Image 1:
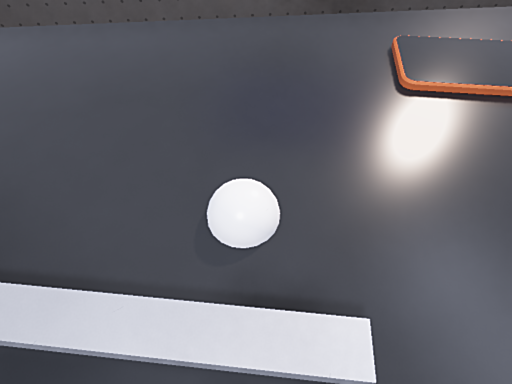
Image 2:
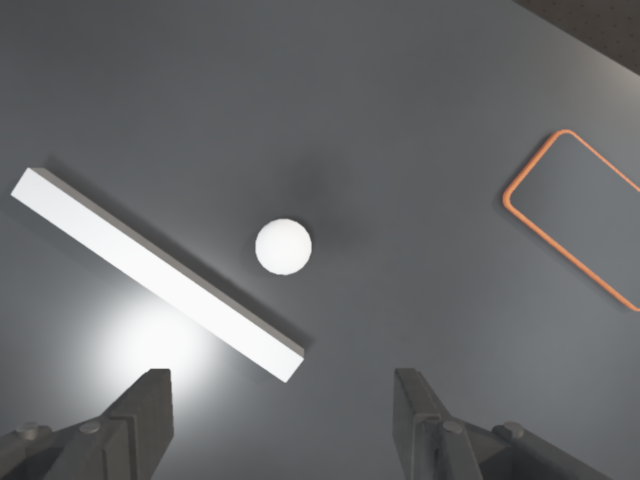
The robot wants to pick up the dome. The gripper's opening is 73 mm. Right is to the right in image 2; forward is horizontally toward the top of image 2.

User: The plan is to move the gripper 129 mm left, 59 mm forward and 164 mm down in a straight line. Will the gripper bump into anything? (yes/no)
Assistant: no
